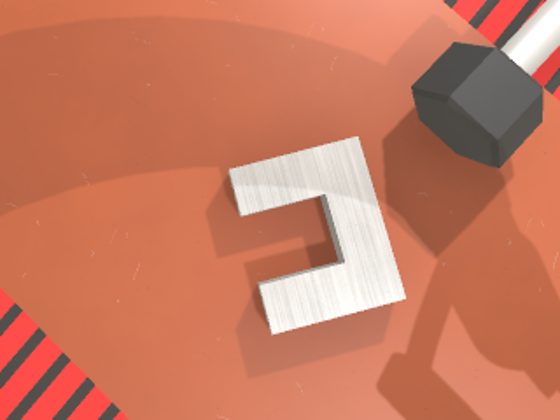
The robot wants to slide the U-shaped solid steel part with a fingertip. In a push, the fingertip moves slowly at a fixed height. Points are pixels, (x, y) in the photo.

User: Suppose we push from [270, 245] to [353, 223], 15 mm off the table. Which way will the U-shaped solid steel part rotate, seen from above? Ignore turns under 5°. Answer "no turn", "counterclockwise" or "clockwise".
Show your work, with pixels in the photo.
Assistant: In the photo, it goes mostly right.
The center of mass is at [322, 230].
The push's line passes through the center of mass.
Pushing right, through the center of mass, slides it with almost no turn.
Answer: no turn
